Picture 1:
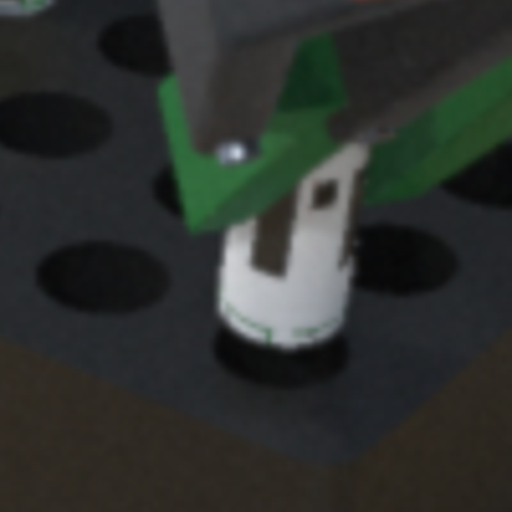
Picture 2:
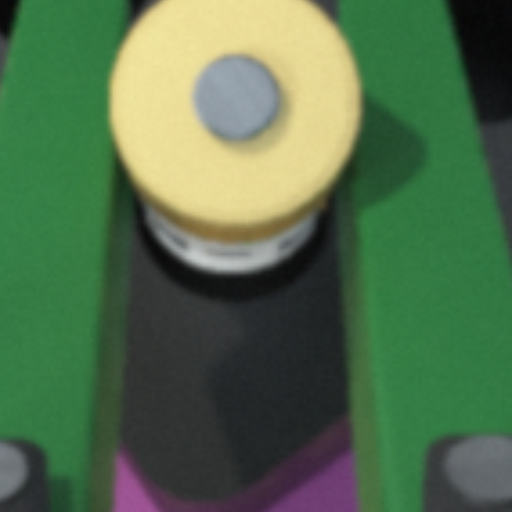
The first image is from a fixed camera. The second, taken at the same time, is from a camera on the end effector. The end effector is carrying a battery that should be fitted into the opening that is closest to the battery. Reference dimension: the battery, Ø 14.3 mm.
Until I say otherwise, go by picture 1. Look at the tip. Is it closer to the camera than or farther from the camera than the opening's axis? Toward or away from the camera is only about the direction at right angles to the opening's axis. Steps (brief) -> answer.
Tip at (281, 307), opening at (281, 349)
Gap along the axis ≈ 5.2 mm
Pushed straight in, it lands at (277, 345)
Its miss has a component of 3.6 px farther from the camera
Scale that way ≈ 4.78 px/mm
Offset = 3.6 / 4.78 = 0.8 mm
=> farther
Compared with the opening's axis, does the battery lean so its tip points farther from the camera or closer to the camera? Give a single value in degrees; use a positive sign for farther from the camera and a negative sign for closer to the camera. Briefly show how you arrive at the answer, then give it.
If it were straight, the battery would be seen about 58° from end-on
It's seen about 52° from end-on
Its upper end leans 58 - 52 = 6° closer to the camera, so its tip points farther from the camera
=> 6
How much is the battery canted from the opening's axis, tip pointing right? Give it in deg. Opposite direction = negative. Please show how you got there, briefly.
Tip at (281, 307)
10 mm back along its center line: (291, 238)
If it were straight, that would be at (287, 232)
The difference has a component of 4.5 px right
At about 8.81 px/mm, that's 4.5 / 8.81 = 0.5 mm
Its upper end leans asin(0.5 / 10) = 3° that way, so its tip points left
=> -3
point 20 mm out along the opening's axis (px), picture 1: (294, 200)
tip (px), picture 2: (232, 178)
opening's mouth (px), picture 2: (233, 202)
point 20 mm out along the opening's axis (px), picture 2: (233, 148)
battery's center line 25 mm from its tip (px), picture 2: (234, 144)
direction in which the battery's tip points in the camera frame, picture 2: [-0.02, 0.20, 0.98]
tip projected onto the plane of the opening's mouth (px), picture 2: (232, 191)
